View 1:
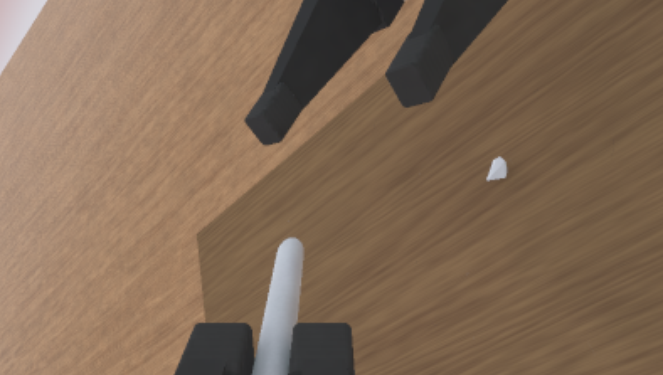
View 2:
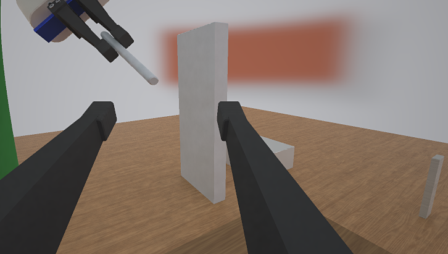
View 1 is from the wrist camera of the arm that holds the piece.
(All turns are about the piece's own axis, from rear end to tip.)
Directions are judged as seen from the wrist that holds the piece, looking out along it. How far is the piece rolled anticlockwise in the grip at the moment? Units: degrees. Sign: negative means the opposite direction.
-17

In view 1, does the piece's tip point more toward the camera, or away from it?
Away

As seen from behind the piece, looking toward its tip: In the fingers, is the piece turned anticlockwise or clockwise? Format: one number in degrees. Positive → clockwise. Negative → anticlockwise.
17

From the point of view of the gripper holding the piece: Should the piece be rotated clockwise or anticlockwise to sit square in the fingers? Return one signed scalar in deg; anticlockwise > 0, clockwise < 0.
17
